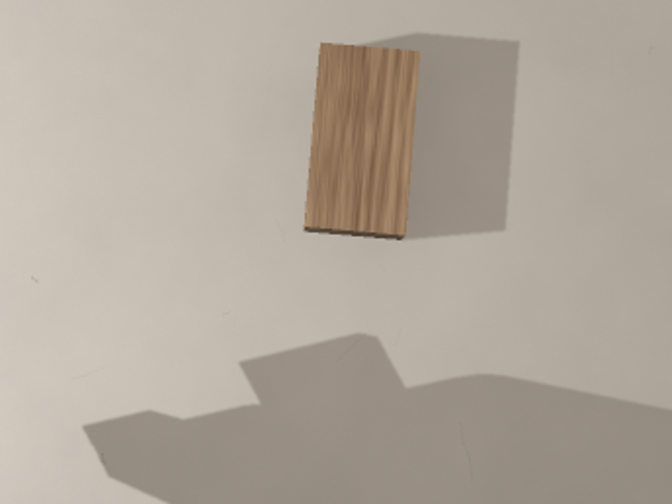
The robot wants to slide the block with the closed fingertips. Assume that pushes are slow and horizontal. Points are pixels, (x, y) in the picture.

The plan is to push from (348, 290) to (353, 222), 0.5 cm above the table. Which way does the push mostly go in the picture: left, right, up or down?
up

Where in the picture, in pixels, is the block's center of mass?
(361, 142)

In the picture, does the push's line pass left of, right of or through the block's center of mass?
Through it

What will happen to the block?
It slides along with almost no turn.
